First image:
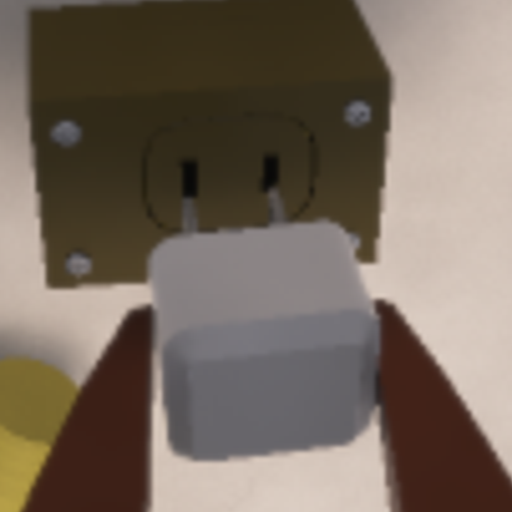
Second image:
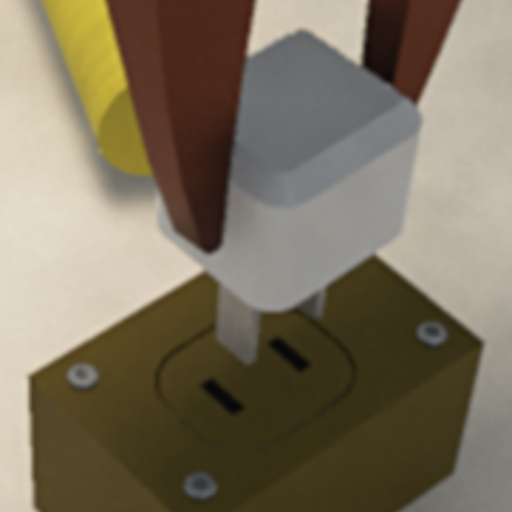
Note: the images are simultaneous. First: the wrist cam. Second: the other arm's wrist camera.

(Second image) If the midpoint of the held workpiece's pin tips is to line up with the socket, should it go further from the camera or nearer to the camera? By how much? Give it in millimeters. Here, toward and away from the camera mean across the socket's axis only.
nearer, 0.6 mm
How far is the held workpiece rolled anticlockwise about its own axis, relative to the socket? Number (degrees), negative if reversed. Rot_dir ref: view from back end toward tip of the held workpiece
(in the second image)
2
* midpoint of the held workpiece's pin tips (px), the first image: (230, 209)
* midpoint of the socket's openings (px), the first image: (229, 176)
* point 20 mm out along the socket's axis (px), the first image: (249, 256)
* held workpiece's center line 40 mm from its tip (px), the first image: (274, 400)
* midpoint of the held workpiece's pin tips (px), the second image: (269, 328)
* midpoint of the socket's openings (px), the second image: (255, 375)
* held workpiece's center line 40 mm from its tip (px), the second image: (292, 104)
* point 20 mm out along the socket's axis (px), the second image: (265, 275)
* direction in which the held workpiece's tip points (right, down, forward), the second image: [-0.04, 0.61, 0.79]
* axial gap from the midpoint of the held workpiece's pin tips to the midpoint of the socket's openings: 9.2 mm
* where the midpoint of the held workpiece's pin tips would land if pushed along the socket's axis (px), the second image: (264, 372)
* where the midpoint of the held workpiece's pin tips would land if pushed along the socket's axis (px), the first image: (222, 174)
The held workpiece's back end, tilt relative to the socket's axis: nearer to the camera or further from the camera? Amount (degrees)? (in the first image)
0°
